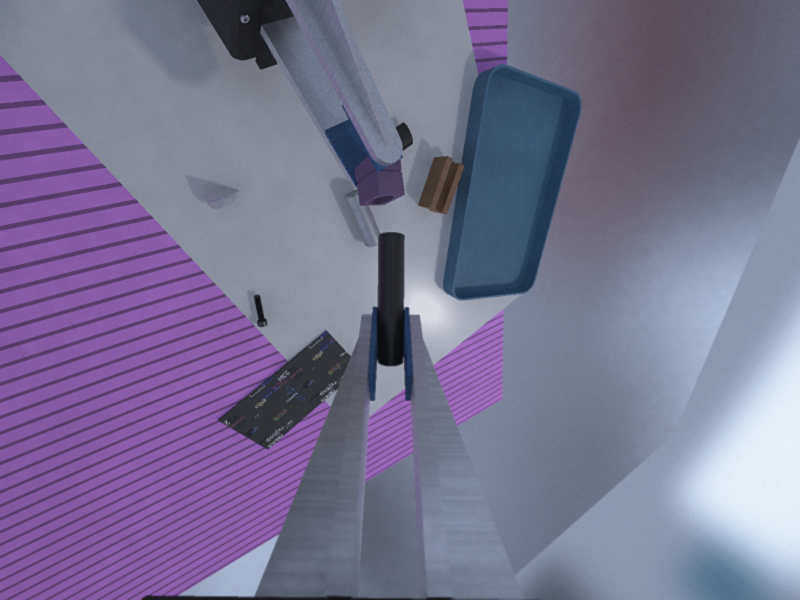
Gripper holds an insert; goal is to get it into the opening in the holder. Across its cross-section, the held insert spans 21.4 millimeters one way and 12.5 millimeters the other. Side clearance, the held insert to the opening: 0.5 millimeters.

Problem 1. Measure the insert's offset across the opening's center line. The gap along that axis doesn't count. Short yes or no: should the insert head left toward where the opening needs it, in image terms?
Yes

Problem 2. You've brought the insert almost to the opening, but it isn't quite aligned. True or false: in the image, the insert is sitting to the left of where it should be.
False

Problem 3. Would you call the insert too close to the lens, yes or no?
Yes

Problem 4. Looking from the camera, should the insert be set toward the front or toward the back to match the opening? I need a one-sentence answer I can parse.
It should be set toward the back.

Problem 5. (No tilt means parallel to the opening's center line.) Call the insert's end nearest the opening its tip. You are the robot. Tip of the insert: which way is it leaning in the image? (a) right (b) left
a

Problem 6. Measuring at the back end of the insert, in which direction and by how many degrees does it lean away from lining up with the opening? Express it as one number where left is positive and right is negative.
+8°

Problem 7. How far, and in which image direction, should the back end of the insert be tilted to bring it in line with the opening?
8° to the right

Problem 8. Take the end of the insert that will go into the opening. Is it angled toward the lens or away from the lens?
Away from the lens

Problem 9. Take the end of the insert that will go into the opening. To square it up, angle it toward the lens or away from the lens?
Toward the lens

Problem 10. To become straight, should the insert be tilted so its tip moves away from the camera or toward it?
It should be tilted so its tip moves toward the camera.
